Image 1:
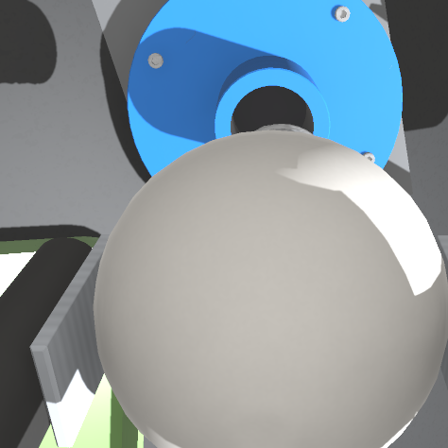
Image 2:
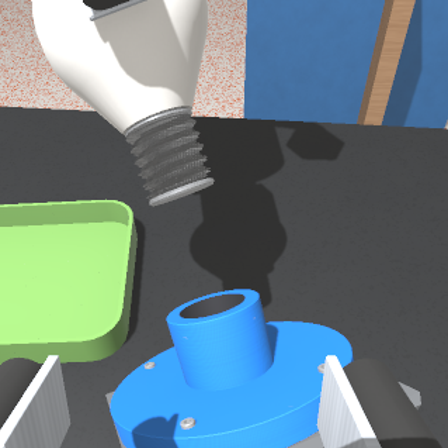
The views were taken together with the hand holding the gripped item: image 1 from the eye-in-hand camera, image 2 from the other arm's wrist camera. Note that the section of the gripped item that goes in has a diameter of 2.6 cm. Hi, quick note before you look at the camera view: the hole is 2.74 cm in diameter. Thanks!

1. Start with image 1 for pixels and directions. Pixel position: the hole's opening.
(272, 127)
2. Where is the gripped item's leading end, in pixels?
(282, 169)
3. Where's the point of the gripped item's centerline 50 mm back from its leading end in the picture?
(274, 273)
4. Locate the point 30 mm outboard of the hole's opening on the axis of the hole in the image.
(276, 154)
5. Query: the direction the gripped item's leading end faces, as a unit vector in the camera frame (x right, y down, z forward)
[0.03, -0.47, 0.88]
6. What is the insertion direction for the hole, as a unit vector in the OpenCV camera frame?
[-0.05, -0.41, 0.91]
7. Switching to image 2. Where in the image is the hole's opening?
(212, 305)
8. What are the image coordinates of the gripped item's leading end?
(182, 195)
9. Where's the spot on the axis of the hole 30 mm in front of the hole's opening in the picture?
(192, 231)
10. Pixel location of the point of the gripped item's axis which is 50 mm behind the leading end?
(132, 48)
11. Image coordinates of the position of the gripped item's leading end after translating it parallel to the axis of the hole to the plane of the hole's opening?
(212, 306)
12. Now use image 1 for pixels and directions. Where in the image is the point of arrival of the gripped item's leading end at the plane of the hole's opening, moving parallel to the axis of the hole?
(275, 127)
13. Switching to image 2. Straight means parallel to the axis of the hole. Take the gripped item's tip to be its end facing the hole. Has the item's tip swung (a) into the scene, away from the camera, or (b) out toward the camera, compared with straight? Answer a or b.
b
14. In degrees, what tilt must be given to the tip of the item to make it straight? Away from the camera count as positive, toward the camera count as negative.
+5°
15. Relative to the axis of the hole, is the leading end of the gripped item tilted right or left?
Right
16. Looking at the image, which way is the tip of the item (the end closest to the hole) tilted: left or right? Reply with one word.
right
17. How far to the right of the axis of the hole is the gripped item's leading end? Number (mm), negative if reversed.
0
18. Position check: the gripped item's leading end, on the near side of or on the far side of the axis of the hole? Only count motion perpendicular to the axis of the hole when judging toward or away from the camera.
Near side
